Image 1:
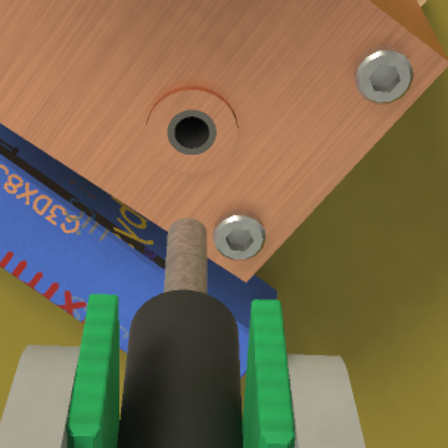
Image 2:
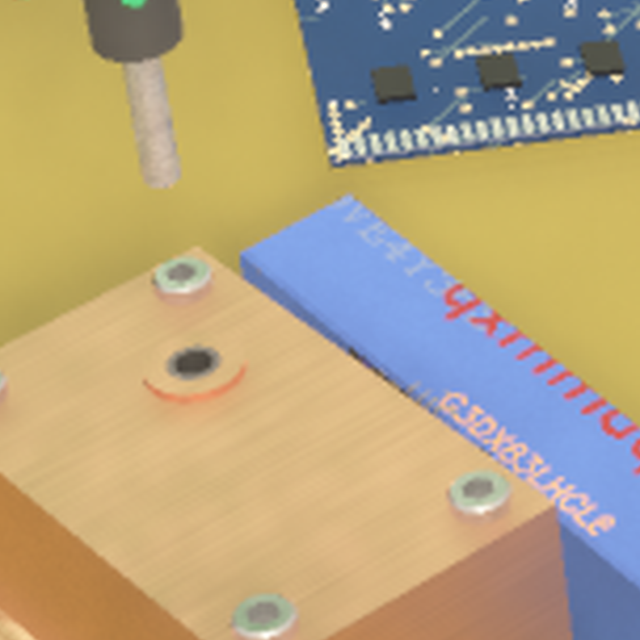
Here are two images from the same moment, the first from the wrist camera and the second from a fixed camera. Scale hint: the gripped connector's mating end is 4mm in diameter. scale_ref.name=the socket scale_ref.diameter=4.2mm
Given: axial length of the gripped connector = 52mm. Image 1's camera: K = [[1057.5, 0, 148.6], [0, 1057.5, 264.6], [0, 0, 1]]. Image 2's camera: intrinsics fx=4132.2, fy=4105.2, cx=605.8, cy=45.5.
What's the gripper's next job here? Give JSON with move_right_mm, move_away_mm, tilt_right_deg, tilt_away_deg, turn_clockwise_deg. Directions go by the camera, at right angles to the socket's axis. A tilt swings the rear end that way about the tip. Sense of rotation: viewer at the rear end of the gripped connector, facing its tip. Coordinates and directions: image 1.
{"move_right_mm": 0.1, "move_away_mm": 0.0, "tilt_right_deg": 0, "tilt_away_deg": 0, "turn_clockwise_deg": 0}
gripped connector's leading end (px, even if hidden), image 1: (187, 231)
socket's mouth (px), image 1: (191, 132)
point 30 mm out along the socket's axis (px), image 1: (187, 263)
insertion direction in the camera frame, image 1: [0.05, -0.53, 0.85]
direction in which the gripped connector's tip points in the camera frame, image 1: [0.05, -0.53, 0.85]
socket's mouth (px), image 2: (193, 363)
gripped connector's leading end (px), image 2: (162, 181)
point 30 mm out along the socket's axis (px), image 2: (153, 133)
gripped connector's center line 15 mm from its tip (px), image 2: (141, 61)
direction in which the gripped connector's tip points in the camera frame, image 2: [0.08, 0.83, 0.55]
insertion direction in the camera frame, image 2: [0.08, 0.83, 0.54]
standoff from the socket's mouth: 24 mm
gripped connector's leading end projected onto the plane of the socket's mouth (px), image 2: (194, 363)
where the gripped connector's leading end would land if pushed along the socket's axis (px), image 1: (190, 132)
